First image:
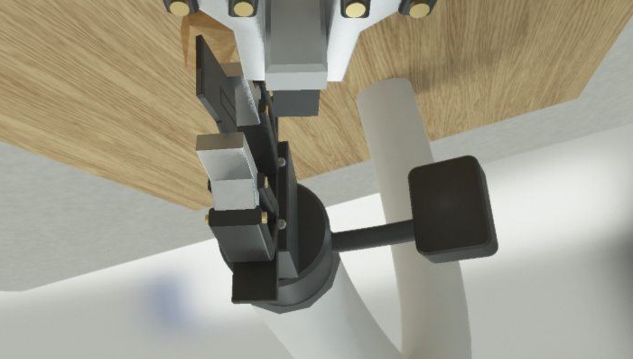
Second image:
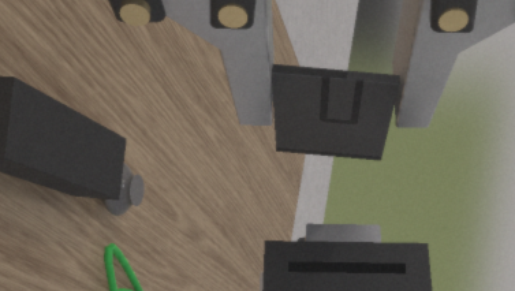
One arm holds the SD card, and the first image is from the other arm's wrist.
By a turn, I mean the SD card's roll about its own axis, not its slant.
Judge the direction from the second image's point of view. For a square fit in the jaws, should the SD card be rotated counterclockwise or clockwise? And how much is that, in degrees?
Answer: counterclockwise, 4.8°
